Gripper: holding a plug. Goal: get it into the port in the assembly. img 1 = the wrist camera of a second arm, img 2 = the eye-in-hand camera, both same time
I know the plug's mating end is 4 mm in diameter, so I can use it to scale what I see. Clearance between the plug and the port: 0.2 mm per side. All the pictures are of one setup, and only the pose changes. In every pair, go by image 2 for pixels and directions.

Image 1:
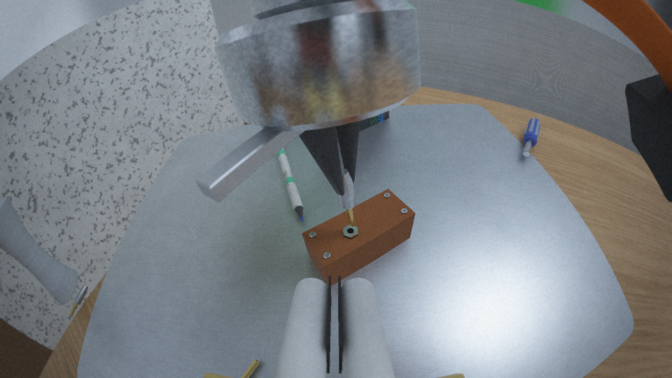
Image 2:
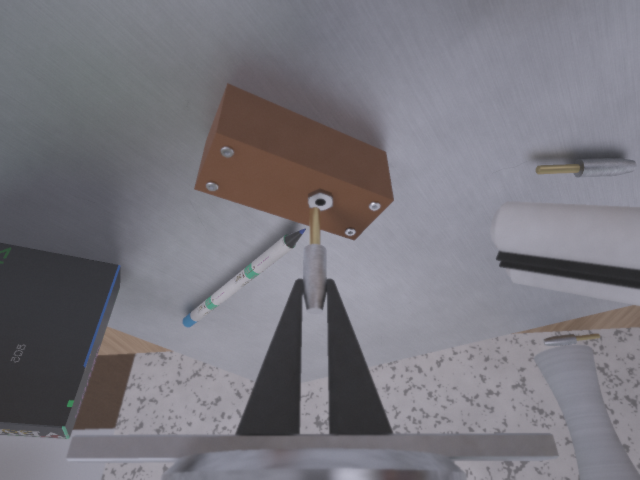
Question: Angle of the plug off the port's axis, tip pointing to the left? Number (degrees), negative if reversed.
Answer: 0

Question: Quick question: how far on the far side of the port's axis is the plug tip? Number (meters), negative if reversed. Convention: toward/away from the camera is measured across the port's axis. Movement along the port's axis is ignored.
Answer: 0.000

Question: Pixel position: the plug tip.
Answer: (314, 209)

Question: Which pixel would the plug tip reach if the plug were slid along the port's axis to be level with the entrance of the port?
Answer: (314, 201)

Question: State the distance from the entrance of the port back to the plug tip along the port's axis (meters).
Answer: 0.004

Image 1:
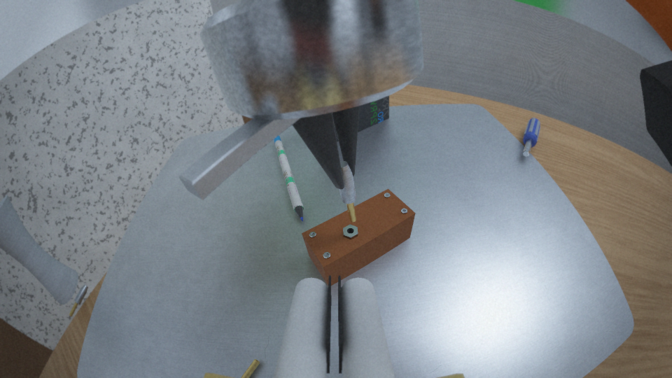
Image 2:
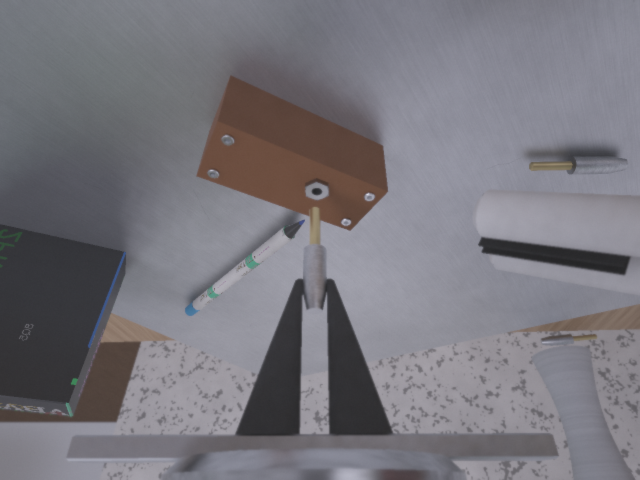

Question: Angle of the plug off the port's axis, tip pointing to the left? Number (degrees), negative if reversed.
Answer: 2

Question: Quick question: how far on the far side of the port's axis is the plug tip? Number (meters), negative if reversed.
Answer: -0.002

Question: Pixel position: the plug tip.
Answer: (314, 209)

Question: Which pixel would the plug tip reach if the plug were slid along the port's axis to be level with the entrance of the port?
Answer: (315, 187)

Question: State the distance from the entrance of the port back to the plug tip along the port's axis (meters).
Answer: 0.011

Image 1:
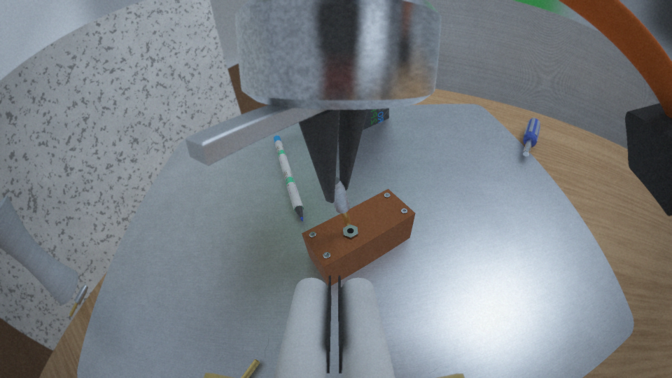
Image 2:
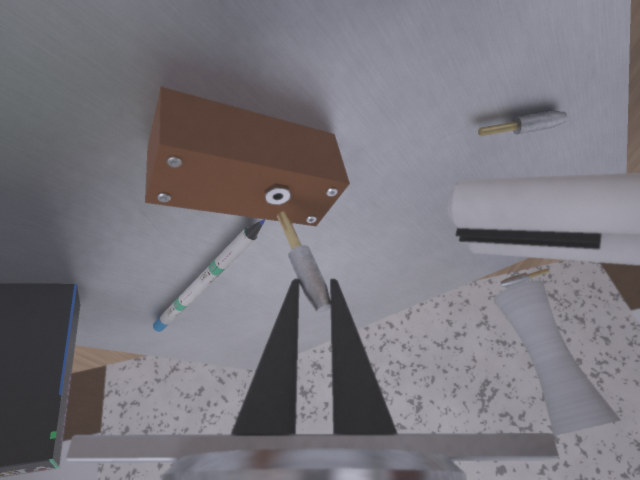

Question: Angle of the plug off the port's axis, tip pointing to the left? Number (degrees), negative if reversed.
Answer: 11

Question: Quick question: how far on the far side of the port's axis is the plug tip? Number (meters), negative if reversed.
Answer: 0.001

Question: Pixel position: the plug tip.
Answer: (281, 213)

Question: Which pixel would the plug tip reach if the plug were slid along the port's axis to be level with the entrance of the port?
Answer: (278, 198)

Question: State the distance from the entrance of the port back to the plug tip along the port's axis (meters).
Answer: 0.007

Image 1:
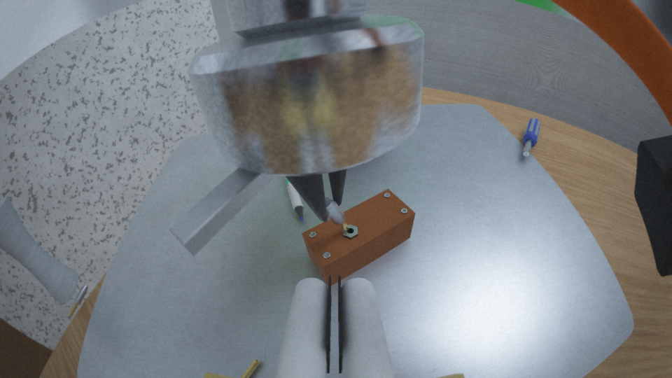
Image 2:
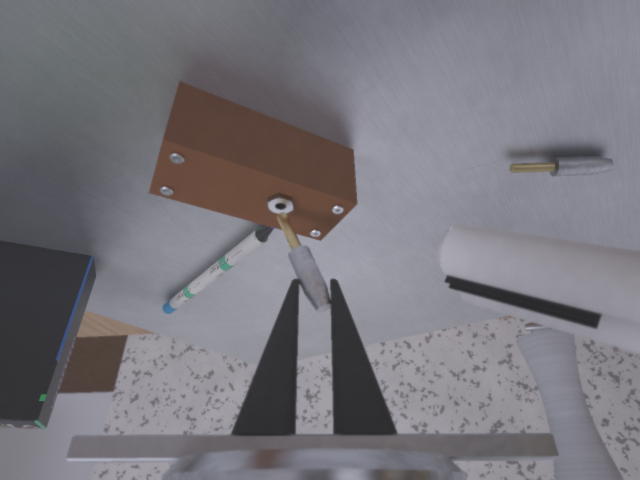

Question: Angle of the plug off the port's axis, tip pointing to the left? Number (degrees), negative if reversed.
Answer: 22

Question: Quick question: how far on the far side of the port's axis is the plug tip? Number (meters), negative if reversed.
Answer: 0.003

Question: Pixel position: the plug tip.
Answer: (281, 214)

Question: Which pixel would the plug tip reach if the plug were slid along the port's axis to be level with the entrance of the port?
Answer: (281, 210)

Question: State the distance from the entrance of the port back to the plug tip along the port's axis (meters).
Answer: 0.002

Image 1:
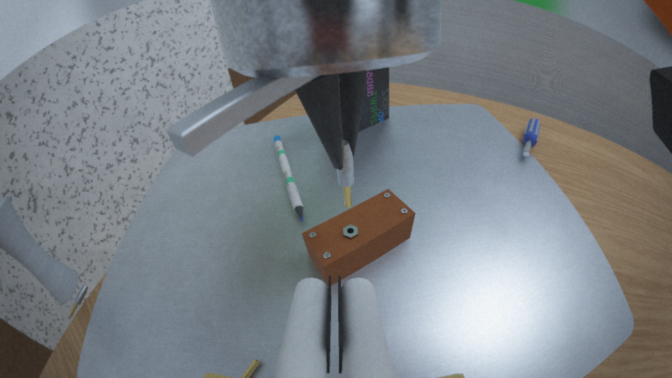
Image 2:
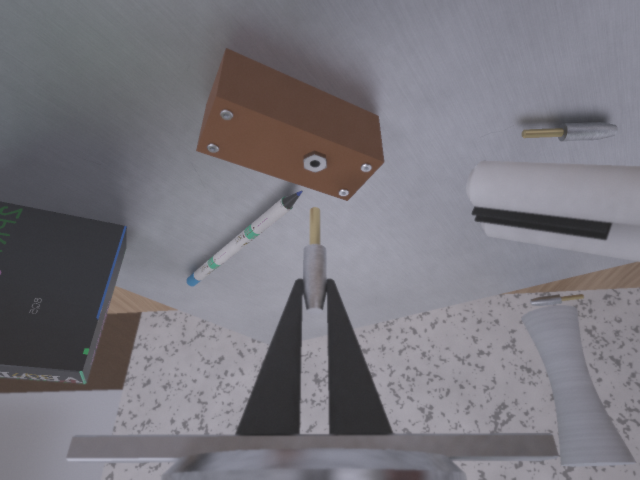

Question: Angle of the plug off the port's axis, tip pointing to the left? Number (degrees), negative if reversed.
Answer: 0

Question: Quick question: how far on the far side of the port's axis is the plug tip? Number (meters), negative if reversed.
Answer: 0.000

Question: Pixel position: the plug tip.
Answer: (314, 209)

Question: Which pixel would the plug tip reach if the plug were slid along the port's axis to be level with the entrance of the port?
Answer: (315, 163)

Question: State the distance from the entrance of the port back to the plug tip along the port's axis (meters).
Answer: 0.023
